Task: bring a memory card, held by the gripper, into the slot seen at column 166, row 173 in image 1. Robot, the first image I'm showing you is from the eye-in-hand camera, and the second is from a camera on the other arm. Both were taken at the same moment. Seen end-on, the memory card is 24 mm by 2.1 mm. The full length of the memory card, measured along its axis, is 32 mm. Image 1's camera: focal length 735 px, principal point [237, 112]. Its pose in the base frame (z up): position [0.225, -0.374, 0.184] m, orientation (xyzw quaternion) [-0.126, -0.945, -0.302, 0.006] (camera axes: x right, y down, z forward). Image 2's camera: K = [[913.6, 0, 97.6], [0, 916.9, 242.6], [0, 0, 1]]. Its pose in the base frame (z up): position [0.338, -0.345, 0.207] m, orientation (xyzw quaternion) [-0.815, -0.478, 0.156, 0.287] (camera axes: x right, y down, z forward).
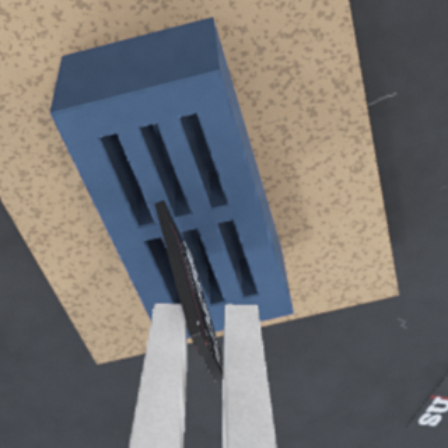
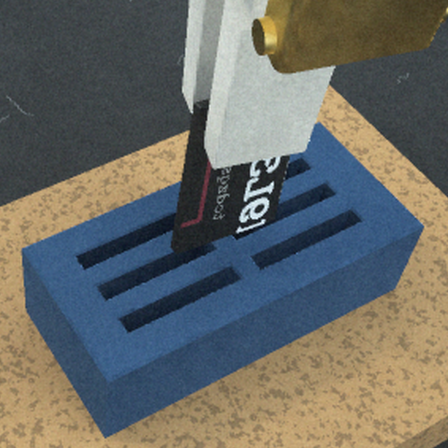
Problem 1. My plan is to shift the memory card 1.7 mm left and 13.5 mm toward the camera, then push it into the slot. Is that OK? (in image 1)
Not yet. Swing the memory card's back end 11° left and 6° toward the camera, pivoting on its leading end. Then make that move, and slide it straight in.
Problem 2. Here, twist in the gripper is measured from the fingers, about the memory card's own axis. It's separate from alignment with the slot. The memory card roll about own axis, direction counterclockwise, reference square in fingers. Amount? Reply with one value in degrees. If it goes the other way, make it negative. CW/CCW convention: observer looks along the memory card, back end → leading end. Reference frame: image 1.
+16
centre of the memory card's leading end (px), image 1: [175, 234]
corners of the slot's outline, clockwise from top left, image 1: [139, 128], [156, 124], [191, 214], [175, 218]
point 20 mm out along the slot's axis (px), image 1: [167, 241]
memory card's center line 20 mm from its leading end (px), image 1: [197, 311]
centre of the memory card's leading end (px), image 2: [223, 234]
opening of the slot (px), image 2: [157, 266]
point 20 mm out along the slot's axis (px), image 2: [165, 199]
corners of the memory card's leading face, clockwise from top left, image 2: [170, 248], [267, 215], [274, 220], [176, 255]
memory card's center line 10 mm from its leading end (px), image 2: [232, 192]
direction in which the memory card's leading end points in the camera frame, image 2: [-0.08, 0.77, 0.63]
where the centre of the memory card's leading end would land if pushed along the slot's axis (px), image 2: [220, 247]
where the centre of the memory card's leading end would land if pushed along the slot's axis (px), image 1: [175, 221]
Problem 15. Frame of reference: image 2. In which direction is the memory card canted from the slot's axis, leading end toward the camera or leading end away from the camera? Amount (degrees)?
13° toward
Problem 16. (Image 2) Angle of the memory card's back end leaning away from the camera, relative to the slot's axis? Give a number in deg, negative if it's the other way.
+13
